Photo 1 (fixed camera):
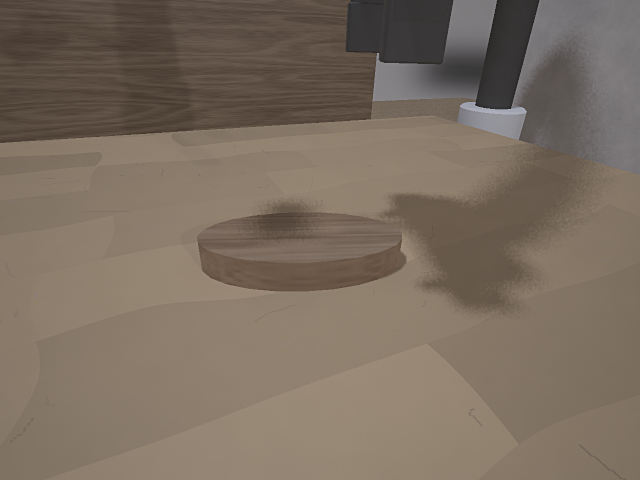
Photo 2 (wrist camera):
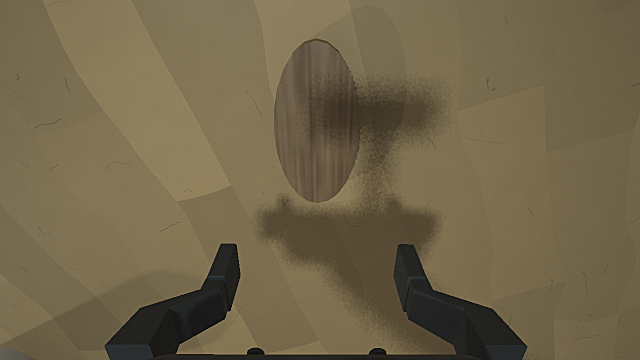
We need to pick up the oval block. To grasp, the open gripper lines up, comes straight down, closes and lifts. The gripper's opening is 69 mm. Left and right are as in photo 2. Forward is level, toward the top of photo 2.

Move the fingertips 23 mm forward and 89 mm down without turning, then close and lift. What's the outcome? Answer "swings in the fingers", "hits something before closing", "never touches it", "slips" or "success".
success

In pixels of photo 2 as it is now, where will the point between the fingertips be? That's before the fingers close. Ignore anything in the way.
(317, 140)

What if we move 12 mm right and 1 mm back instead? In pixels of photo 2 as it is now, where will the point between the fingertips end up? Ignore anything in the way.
(344, 262)

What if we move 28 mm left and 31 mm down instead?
(263, 221)
